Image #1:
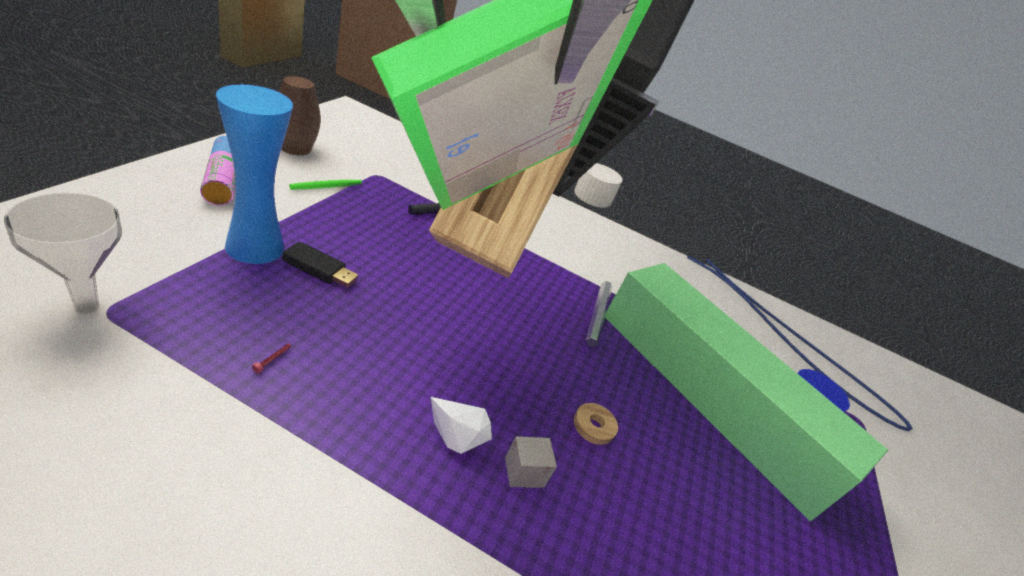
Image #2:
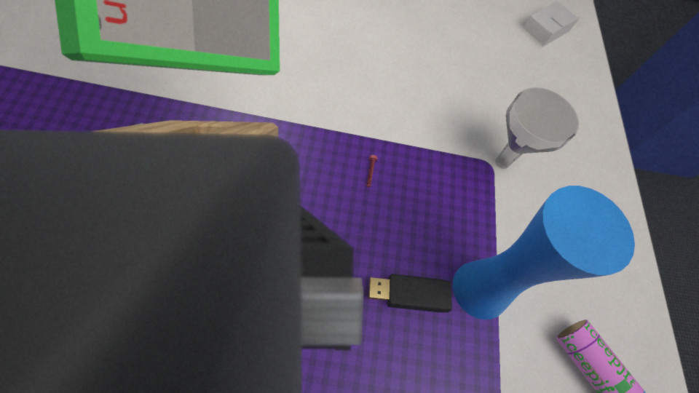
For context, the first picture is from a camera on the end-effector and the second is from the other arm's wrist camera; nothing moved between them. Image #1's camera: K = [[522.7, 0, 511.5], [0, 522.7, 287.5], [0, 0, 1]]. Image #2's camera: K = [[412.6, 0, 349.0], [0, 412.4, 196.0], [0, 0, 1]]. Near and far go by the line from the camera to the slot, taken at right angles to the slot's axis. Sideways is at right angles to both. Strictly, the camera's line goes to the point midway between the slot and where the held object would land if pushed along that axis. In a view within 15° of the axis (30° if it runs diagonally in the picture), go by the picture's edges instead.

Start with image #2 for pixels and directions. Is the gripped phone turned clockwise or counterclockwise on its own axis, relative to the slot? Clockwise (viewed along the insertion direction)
Clockwise
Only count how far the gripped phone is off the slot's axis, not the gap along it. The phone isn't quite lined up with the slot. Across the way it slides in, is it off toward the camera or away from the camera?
away
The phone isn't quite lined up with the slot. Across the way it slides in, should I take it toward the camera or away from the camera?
toward
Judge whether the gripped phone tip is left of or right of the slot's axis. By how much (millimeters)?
Right, 5.1 mm
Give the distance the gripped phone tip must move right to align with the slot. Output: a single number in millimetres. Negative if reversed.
-5.1
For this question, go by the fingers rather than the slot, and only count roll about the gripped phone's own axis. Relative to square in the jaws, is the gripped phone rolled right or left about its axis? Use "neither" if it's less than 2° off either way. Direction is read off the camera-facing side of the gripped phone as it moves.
Right
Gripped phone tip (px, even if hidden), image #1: [505, 168]
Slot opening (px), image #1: [518, 151]
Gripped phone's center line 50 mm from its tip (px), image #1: [509, 129]
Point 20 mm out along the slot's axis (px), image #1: [521, 138]
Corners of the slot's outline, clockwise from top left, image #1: [539, 81], [564, 94], [497, 223], [471, 210]
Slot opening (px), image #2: [178, 131]
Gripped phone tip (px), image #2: [192, 69]
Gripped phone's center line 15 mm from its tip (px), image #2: [189, 18]
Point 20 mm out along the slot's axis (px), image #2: [173, 60]
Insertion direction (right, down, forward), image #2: [-0.02, 0.97, 0.23]
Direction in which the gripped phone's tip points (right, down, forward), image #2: [-0.02, 0.97, 0.23]
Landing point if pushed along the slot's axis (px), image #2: [195, 128]
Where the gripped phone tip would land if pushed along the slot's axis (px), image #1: [504, 178]
